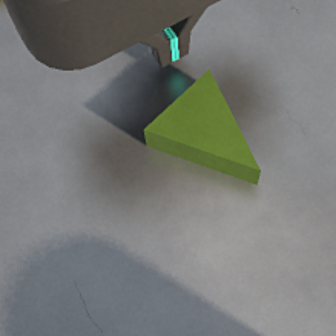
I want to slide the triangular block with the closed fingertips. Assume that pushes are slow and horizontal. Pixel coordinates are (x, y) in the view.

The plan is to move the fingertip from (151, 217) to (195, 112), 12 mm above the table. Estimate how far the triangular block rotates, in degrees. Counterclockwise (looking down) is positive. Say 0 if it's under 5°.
-45
